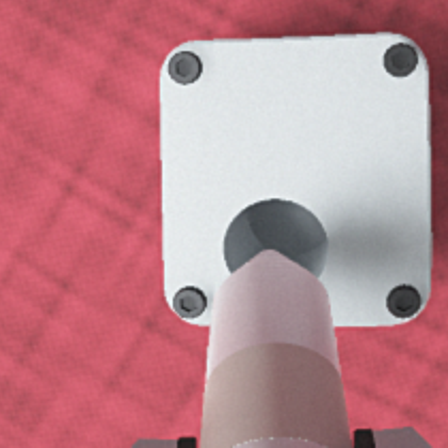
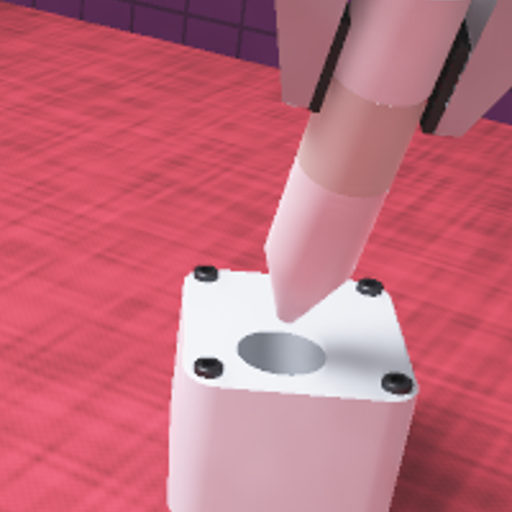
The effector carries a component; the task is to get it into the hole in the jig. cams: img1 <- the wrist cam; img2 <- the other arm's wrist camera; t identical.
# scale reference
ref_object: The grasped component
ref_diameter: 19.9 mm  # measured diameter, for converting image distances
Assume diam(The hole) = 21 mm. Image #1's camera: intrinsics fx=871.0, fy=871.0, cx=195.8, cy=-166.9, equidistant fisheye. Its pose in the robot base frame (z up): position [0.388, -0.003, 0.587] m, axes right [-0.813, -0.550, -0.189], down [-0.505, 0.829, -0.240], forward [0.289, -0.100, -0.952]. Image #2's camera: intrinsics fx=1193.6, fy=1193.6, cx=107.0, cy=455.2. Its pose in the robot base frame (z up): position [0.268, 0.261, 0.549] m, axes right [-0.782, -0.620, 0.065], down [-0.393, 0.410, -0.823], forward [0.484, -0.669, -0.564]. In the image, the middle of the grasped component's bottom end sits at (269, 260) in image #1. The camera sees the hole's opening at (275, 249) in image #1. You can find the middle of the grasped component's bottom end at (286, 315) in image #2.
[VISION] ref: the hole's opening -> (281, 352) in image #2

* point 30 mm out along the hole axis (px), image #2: (301, 233)
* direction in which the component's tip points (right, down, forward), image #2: [-0.17, 0.63, 0.76]
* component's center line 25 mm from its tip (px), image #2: (319, 231)
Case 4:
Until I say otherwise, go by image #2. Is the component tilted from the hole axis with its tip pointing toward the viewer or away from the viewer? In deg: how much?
14 degrees away
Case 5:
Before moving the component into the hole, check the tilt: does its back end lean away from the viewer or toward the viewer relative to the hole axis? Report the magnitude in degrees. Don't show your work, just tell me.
14 degrees toward
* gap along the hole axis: 1.0 cm
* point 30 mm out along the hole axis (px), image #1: (256, 289)
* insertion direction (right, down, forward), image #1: [0.19, 0.24, 0.95]
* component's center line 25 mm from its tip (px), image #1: (271, 333)
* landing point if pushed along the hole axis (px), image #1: (274, 249)
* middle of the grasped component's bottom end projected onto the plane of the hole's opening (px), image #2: (280, 352)
